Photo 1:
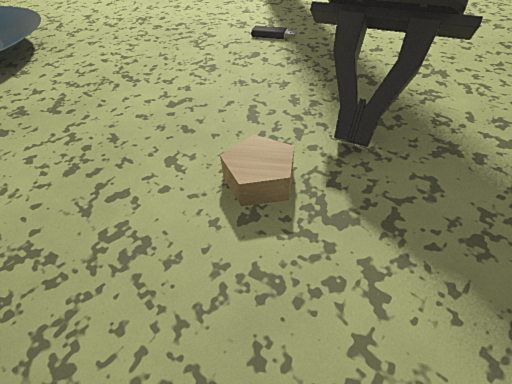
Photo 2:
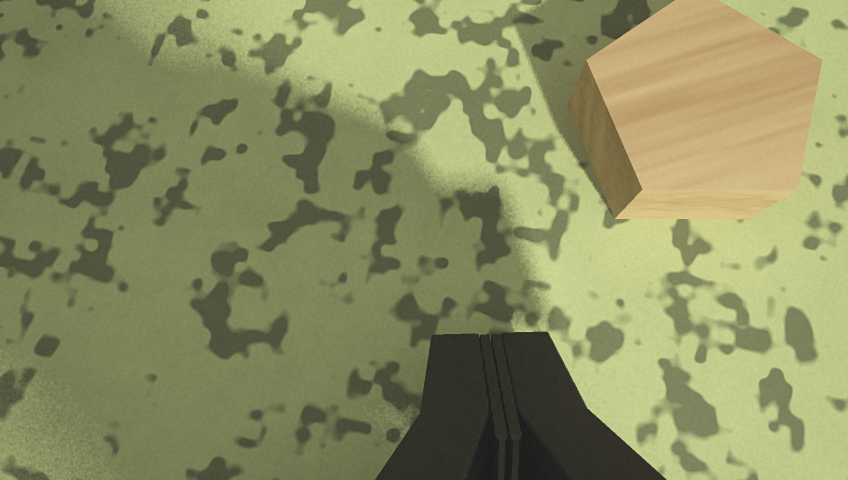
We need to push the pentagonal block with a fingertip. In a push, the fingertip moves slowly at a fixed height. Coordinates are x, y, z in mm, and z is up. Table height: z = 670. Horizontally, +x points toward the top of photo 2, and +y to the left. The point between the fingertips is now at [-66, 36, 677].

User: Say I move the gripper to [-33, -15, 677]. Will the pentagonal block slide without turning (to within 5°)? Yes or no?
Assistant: No
